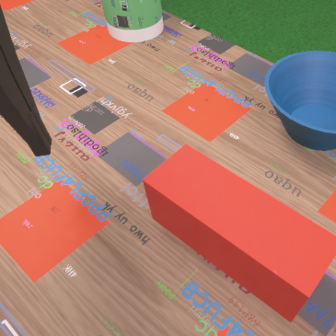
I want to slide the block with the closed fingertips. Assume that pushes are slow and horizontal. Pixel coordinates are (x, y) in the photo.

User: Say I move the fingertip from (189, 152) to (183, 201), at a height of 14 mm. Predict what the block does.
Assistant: It slides, and turns counterclockwise by about 20° (seen from above).
